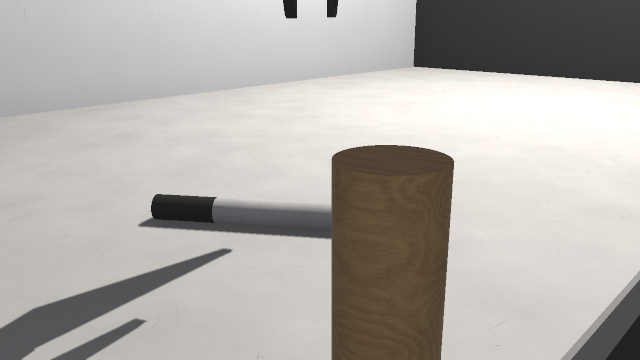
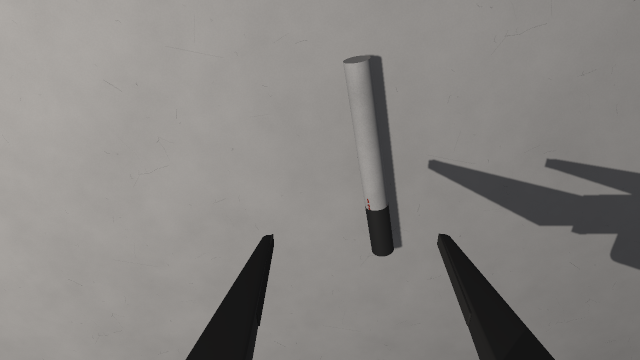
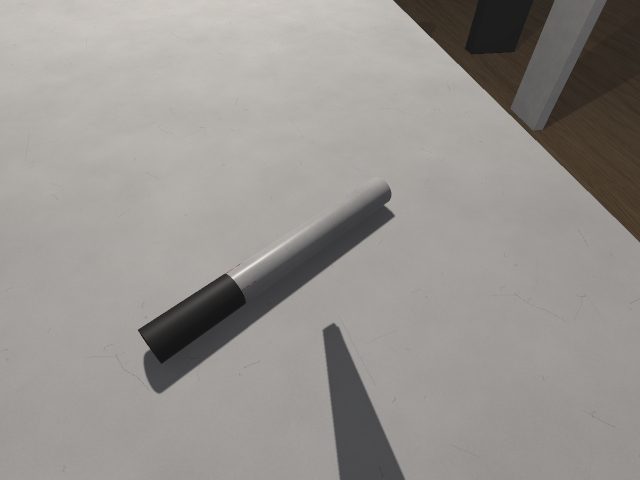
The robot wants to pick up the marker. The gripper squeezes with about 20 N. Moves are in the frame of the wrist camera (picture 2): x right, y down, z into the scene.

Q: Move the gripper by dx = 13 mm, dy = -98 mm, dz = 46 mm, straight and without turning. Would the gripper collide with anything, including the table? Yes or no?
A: No

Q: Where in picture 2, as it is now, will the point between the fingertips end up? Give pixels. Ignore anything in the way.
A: (373, 28)

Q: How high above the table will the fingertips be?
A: 35 mm
